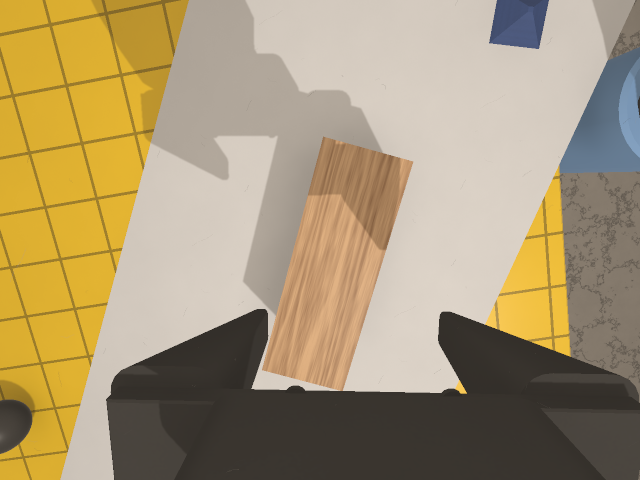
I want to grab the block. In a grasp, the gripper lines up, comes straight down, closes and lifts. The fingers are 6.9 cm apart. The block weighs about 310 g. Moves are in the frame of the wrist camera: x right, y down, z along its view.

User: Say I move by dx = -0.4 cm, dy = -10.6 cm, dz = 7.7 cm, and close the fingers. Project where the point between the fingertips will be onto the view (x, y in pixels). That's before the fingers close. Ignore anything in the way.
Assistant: [335, 124]

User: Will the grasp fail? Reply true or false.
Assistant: true

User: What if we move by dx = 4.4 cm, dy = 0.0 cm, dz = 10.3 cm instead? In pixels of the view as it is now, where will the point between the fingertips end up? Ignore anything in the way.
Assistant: [403, 290]

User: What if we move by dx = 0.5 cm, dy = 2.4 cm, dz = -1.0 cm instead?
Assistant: [367, 395]
